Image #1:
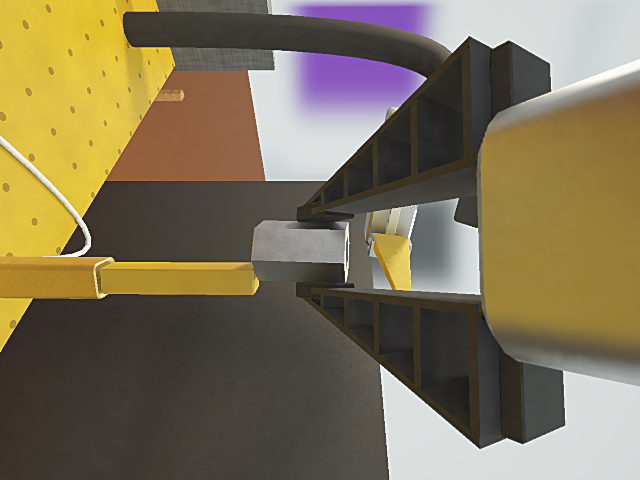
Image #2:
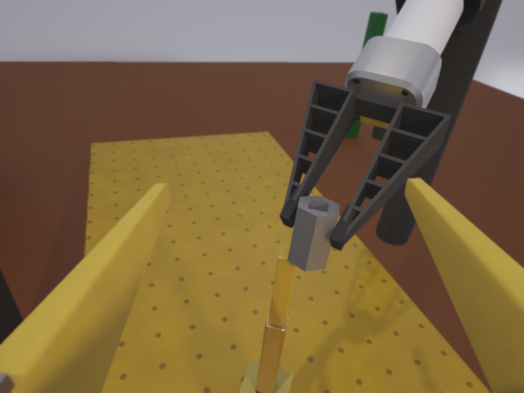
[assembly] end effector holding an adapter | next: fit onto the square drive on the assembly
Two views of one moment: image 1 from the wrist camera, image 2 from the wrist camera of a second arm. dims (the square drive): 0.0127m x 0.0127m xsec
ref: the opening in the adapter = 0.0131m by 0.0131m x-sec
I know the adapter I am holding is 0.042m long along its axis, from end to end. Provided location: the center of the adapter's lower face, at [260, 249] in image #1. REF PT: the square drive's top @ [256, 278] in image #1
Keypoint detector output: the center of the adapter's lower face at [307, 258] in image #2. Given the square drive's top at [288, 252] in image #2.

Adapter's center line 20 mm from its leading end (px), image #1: [301, 251]
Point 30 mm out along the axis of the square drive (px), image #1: [318, 278]
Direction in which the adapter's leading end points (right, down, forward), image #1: [-0.99, -0.02, 0.14]
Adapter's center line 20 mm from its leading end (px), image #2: [312, 234]
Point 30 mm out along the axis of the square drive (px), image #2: [294, 219]
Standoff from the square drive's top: 1.8 mm
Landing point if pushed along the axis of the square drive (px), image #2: [306, 260]
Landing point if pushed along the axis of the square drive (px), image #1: [256, 249]

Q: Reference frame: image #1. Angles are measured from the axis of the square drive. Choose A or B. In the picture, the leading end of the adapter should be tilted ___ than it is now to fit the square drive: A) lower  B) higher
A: A

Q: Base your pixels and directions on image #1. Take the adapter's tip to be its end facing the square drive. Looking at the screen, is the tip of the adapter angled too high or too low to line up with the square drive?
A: Too high

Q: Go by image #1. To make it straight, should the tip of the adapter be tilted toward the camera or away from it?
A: The tip should be tilted 7° toward the camera.

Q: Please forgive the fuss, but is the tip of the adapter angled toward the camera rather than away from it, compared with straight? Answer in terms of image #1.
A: No

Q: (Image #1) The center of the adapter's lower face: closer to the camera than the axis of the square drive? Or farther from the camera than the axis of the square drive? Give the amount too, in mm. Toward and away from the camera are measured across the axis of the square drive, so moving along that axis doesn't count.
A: 0.9 mm closer

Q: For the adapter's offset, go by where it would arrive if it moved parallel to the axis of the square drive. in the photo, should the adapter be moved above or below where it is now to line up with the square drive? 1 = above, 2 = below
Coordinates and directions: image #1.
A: 2
